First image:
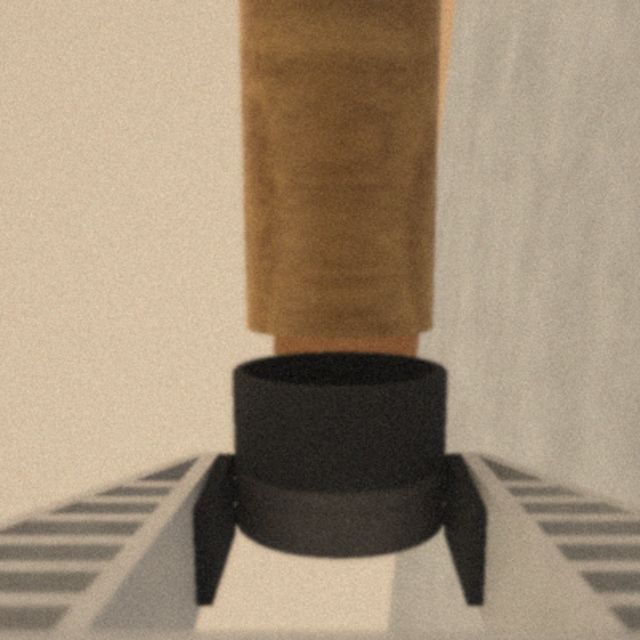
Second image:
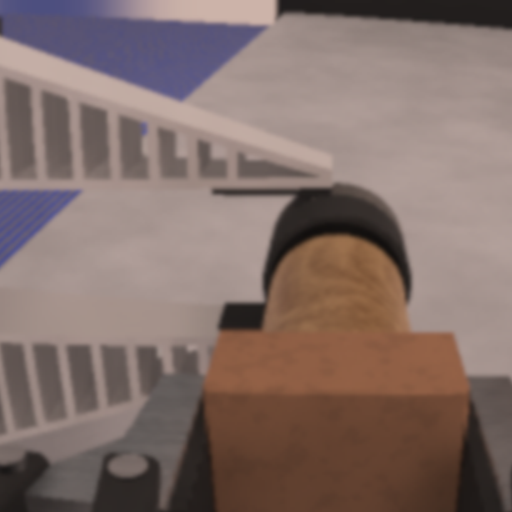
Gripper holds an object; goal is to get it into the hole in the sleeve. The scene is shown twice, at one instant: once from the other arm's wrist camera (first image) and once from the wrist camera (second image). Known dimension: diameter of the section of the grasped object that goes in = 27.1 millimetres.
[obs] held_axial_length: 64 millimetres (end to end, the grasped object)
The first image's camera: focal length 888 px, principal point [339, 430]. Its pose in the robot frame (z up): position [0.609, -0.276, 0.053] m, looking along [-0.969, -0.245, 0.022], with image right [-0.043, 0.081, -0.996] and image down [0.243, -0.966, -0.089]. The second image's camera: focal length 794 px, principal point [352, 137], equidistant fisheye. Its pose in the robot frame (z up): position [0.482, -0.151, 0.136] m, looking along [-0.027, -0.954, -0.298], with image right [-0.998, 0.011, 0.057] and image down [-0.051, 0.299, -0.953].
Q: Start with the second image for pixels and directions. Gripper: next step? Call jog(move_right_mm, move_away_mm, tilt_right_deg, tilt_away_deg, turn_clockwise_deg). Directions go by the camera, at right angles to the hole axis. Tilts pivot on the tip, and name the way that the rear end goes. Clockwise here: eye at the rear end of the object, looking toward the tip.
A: jog(0.0, 0.0, 0, 0, 0)
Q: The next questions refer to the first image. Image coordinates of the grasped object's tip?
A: [339, 326]
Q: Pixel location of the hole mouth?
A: [339, 367]
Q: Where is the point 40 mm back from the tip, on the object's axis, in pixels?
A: [339, 30]
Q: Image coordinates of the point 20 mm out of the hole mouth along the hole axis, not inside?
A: [339, 228]
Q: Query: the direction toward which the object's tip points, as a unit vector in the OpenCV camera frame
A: [0.00, 0.97, 0.24]
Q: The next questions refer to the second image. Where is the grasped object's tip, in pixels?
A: [336, 297]
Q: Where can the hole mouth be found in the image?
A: [337, 285]
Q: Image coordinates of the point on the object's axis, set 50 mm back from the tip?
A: [336, 436]
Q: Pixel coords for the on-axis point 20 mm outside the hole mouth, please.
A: [336, 328]
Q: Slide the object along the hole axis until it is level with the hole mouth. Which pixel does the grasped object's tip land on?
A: [337, 285]
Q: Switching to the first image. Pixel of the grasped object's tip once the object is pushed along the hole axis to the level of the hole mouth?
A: [339, 367]
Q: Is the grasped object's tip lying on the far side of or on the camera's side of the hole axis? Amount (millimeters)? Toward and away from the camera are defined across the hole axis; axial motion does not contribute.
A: 0.0 mm
